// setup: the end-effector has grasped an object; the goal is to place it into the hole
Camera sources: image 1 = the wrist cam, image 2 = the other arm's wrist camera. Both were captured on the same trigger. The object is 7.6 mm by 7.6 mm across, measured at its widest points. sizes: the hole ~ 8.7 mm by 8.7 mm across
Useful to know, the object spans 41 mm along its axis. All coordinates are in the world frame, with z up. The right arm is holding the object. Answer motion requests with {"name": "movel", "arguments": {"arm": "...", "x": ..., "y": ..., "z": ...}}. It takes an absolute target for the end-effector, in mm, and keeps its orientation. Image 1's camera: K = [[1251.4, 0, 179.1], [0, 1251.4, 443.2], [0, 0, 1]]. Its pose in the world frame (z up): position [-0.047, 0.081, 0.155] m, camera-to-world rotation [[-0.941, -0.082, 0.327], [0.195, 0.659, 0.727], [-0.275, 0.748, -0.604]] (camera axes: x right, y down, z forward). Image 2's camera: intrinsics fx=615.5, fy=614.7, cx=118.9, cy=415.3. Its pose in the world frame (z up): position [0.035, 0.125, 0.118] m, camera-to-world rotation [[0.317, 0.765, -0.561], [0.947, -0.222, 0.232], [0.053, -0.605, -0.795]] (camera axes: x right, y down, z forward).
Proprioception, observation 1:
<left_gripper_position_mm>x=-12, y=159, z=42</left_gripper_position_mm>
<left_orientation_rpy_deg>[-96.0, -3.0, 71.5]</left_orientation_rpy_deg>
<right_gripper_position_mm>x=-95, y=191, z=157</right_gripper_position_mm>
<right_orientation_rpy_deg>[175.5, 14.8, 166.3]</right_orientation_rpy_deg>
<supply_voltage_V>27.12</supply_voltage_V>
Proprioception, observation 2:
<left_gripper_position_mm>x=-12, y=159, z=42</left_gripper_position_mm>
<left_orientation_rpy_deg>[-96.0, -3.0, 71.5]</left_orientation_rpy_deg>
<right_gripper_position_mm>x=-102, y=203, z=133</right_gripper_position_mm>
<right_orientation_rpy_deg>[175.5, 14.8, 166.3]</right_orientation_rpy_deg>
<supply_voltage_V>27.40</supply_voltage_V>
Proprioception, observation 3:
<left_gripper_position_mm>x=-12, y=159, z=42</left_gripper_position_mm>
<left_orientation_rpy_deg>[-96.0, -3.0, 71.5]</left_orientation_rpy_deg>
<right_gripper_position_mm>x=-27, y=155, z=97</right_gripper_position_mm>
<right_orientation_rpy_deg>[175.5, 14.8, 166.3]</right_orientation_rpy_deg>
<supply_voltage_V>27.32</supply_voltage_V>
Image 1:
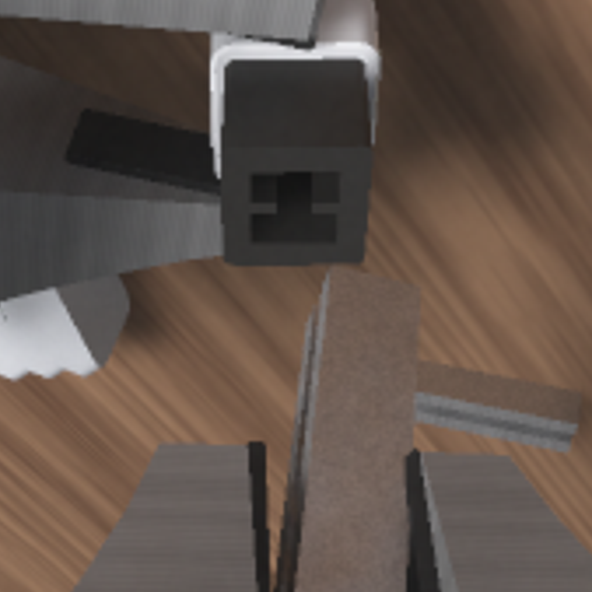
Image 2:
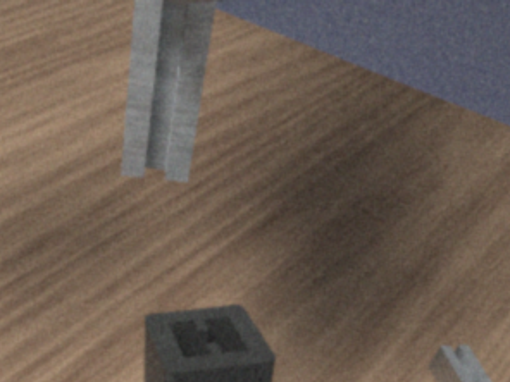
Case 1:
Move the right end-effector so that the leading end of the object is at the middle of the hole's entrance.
{"name": "movel", "arguments": {"arm": "right", "x": -16, "y": 160, "z": 78}}
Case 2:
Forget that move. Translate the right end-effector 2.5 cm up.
{"name": "movel", "arguments": {"arm": "right", "x": -27, "y": 155, "z": 122}}
